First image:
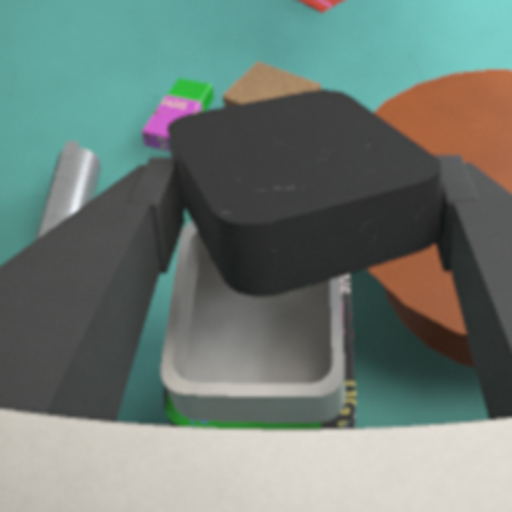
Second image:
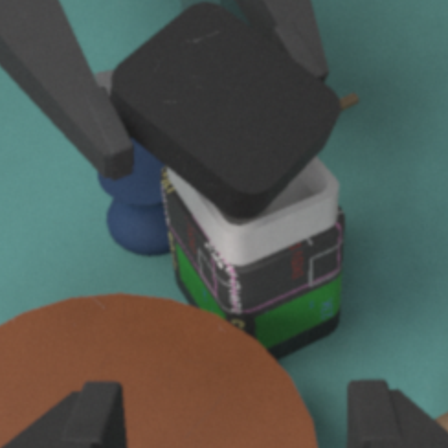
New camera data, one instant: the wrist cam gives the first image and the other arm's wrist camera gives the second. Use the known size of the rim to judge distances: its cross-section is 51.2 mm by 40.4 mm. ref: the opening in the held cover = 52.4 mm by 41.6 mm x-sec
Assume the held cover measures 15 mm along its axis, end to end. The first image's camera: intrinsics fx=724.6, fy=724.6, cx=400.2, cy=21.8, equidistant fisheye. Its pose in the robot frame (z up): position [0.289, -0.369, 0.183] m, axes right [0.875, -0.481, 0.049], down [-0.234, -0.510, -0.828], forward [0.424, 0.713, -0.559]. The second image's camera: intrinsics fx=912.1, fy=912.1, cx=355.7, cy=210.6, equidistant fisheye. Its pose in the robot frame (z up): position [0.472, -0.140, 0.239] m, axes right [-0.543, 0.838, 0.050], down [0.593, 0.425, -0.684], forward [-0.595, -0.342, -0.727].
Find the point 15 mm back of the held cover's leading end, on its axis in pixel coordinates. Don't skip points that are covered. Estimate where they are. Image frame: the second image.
(227, 92)
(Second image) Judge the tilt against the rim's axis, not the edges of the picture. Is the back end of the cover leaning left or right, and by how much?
Right, 10°
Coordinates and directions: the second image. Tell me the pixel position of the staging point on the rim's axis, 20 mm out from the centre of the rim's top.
(246, 115)
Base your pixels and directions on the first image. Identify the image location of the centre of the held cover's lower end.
(297, 209)
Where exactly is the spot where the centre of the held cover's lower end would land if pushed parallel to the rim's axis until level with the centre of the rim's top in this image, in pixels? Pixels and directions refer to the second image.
(224, 187)
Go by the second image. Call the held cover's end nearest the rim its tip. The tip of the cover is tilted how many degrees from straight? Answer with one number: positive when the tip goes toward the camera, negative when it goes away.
-16°
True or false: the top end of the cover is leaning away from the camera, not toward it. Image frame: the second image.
False
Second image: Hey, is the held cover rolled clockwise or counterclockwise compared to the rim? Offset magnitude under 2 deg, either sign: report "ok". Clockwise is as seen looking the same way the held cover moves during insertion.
counterclockwise
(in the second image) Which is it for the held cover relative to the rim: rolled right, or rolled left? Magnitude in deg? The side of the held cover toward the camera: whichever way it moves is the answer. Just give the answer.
right, 24 deg
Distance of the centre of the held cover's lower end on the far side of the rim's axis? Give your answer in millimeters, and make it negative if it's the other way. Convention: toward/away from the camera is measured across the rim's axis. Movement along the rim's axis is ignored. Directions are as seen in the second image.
-9.7
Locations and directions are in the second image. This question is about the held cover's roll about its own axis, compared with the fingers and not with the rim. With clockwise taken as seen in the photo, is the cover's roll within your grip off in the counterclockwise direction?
Yes
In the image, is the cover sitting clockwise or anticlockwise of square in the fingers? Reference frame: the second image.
anticlockwise
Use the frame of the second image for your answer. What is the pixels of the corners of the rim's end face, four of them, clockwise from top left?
(158, 138), (265, 98), (346, 190), (229, 240)
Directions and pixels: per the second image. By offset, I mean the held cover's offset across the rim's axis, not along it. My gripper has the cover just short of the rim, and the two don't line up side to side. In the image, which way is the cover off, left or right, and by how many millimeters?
Left, 8.0 mm
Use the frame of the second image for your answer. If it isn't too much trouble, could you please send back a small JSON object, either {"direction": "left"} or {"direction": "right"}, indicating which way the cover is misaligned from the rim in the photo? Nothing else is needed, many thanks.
{"direction": "left"}
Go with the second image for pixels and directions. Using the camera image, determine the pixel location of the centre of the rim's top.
(248, 163)
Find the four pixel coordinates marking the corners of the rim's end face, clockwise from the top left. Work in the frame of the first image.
(183, 217), (338, 218), (345, 395), (158, 392)
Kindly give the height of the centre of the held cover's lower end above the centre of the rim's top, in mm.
26.8 mm
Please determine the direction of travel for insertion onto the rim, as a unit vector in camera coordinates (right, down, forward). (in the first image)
[-0.05, 0.83, 0.56]
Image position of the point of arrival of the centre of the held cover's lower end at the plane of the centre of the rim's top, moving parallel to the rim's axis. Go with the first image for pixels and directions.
(303, 281)
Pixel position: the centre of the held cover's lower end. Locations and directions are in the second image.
(220, 121)
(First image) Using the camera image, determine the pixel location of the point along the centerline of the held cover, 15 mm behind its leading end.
(292, 145)
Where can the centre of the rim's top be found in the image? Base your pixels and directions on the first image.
(255, 300)
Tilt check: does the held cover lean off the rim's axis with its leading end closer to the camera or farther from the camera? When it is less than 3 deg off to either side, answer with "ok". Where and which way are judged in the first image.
closer
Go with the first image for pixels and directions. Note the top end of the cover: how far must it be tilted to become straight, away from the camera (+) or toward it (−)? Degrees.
-19°
